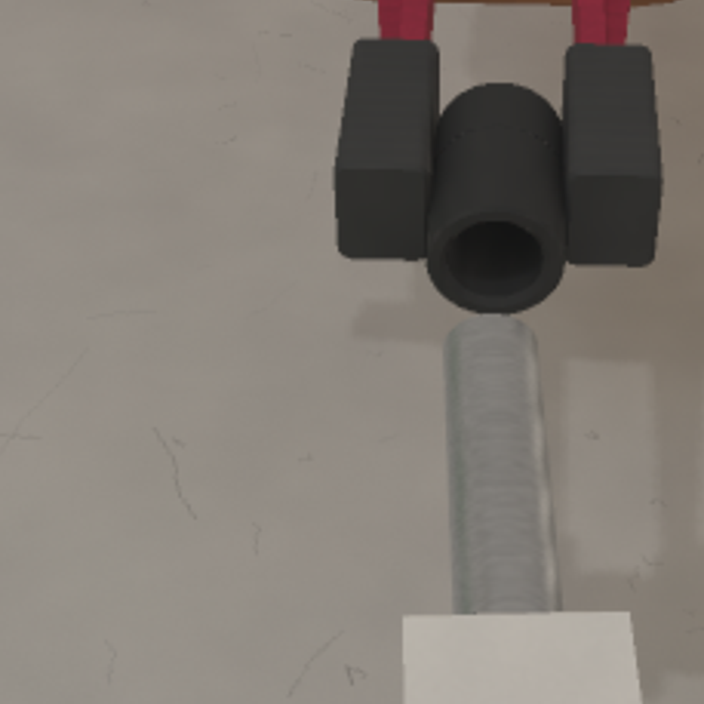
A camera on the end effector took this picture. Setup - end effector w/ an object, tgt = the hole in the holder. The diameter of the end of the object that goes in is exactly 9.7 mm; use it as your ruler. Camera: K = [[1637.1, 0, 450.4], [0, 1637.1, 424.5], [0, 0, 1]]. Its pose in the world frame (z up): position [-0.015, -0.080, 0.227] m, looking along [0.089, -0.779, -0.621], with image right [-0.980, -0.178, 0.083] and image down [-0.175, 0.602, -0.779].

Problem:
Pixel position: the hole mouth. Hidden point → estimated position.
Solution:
[495, 264]
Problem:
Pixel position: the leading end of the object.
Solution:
[490, 349]
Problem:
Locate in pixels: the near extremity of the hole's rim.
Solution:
[496, 225]
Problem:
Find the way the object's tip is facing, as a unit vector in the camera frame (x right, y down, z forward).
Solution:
[-0.03, -0.71, 0.70]
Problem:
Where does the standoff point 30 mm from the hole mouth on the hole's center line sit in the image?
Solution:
[489, 467]
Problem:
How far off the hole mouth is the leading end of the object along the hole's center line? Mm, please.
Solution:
11.8 mm
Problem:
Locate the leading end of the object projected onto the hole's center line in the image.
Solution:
[493, 337]
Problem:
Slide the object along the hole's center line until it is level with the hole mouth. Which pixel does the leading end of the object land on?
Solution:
[492, 276]
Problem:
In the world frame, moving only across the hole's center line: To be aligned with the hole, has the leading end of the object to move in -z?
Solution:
no
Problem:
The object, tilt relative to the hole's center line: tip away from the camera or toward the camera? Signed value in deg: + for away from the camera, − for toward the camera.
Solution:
-1
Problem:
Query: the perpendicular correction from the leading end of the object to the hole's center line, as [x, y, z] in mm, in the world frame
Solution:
[-0.1, 0.1, 1.6]
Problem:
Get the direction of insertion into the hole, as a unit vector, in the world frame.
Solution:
[0.15, -0.98, 0.10]
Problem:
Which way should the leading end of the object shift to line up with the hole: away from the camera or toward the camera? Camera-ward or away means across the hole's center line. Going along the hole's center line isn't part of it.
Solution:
toward
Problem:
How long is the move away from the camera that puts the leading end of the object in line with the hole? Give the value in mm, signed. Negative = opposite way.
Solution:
-1.6
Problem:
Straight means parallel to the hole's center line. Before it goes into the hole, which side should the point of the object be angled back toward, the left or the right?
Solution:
It should be angled back toward the right.
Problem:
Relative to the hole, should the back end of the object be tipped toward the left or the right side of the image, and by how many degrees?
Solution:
Toward the left side, 4 degrees
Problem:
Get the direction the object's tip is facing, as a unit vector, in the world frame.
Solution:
[0.22, -0.97, 0.11]
